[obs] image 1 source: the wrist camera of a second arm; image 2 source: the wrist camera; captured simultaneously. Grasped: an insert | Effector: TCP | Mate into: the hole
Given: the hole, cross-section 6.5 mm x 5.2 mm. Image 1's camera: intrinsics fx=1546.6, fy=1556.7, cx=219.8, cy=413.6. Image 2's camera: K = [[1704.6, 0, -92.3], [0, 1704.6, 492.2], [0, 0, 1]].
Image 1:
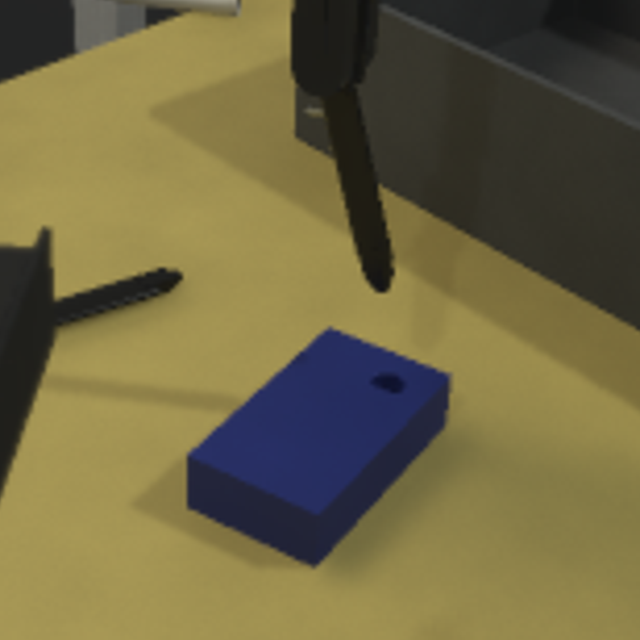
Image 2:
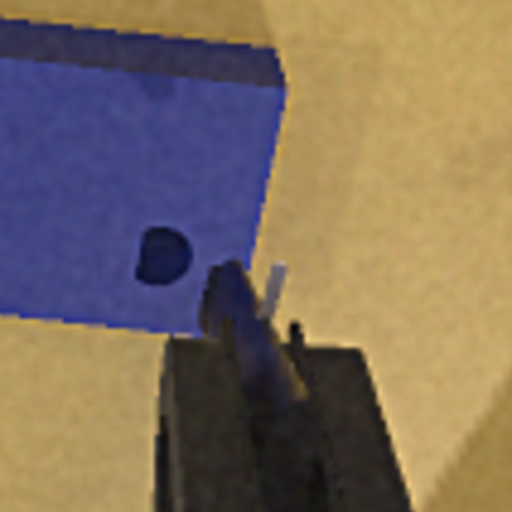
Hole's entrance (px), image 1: (388, 383)
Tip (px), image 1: (382, 291)
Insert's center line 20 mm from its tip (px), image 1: (360, 192)
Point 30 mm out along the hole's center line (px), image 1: (401, 245)
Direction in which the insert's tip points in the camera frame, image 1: [0.25, 0.83, 0.50]
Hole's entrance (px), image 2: (159, 257)
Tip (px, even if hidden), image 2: (218, 289)
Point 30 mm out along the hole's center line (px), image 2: (172, 404)
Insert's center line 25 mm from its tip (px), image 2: (238, 342)
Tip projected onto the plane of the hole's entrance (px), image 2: (207, 217)
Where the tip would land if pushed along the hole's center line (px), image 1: (376, 364)
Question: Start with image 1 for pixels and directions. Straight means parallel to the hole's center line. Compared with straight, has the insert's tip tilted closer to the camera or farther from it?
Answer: Closer to the camera.
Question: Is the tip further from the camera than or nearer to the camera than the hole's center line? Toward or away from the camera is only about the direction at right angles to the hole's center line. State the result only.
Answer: Further
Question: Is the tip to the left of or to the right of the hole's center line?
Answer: Left
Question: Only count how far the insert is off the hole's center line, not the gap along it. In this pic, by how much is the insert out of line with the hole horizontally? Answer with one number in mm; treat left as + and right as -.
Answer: +3 mm
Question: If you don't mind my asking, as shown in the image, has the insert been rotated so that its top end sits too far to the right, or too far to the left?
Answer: Its top end sits 16° too far to the left.
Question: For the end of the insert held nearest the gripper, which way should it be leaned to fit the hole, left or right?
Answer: right
